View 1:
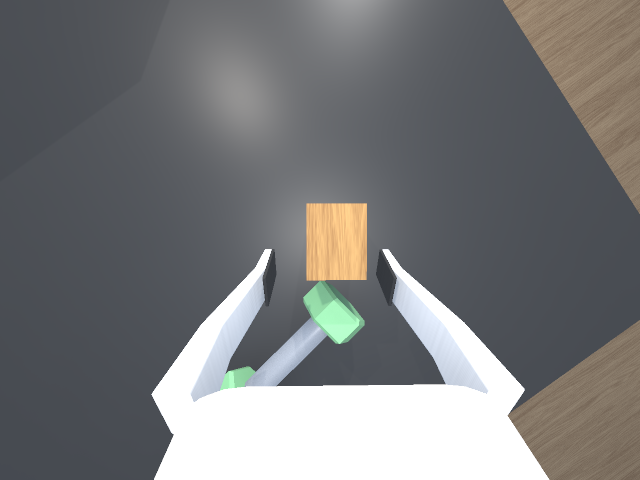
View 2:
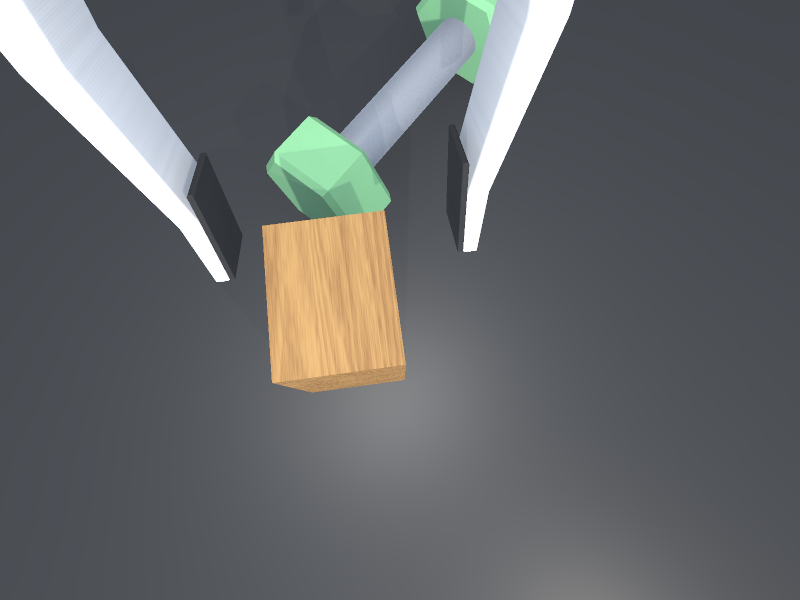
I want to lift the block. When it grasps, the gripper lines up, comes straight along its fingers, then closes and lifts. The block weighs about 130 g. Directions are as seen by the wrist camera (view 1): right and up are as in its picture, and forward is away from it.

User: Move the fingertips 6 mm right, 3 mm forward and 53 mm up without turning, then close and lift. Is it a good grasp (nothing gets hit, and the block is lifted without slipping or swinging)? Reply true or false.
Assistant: false
